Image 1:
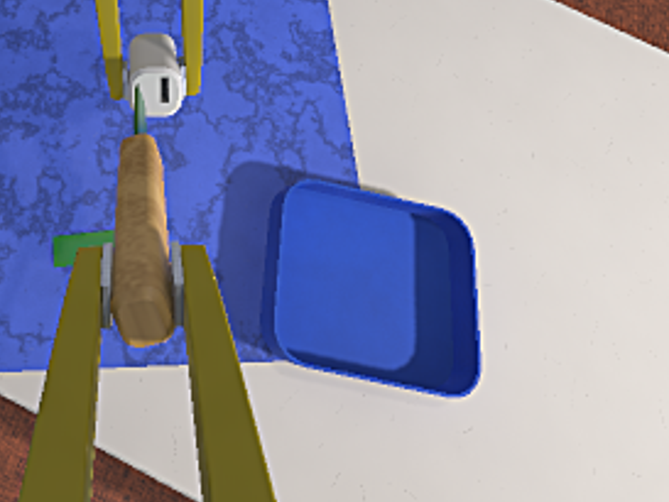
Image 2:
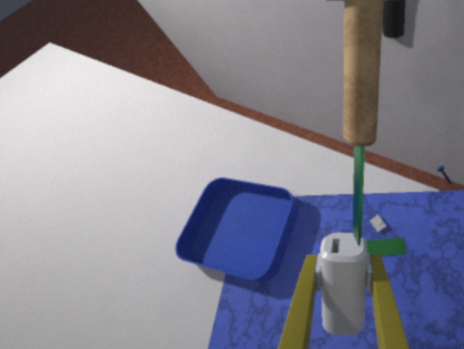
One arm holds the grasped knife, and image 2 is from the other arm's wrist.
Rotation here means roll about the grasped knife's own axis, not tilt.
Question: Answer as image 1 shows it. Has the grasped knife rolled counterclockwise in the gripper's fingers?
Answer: yes
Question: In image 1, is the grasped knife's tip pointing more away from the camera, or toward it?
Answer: away
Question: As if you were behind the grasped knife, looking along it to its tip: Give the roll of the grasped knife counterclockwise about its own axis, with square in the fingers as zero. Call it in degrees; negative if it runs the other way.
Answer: 16
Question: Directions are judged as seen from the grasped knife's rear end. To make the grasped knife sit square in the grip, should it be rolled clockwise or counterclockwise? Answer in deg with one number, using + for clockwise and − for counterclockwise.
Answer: 16
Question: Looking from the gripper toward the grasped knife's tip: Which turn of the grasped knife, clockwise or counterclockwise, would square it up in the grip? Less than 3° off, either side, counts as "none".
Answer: clockwise
